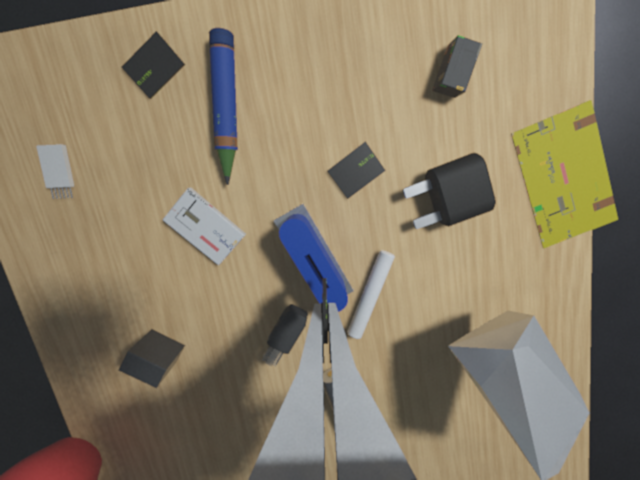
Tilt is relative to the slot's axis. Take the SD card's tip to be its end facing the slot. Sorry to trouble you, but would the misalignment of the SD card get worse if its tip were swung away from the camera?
Yes
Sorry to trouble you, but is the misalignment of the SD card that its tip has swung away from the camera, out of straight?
Yes
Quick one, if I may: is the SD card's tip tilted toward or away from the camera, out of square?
Away
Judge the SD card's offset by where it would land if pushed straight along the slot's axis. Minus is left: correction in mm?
-4.5 mm
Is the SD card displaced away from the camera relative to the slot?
Yes
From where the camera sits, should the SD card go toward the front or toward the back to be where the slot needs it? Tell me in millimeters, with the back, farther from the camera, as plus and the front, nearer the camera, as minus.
-10.9 mm
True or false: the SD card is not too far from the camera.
False
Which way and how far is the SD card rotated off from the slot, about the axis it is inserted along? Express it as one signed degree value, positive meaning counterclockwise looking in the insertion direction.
-27.6°
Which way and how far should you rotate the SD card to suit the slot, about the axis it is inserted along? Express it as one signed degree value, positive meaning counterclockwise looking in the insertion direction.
+27.6°
